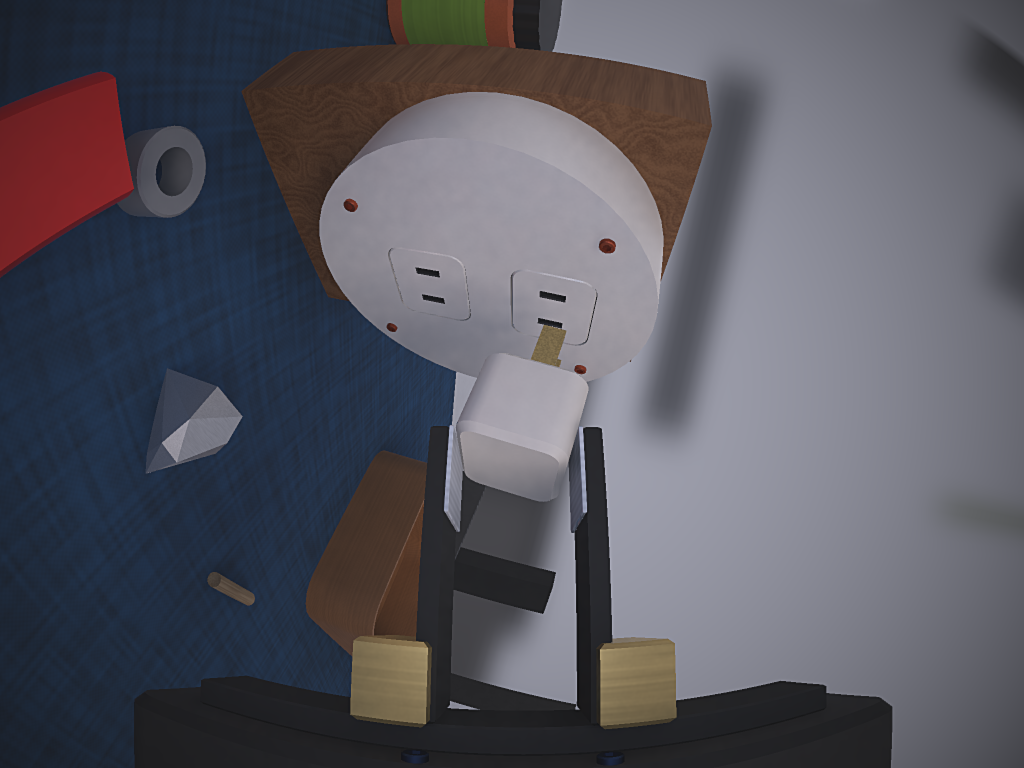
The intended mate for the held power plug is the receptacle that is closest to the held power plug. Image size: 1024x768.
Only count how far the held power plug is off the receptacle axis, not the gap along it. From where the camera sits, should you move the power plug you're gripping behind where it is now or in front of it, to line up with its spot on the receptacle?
Behind
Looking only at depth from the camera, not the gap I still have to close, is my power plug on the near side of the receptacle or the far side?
It's on the near side.
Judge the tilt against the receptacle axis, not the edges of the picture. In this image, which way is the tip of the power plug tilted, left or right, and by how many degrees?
Right, 3 degrees
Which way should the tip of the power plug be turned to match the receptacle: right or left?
Left
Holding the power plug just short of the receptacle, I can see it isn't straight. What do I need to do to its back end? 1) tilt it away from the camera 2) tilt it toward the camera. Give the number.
1
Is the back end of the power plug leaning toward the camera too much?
Yes
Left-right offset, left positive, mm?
-3.0 mm
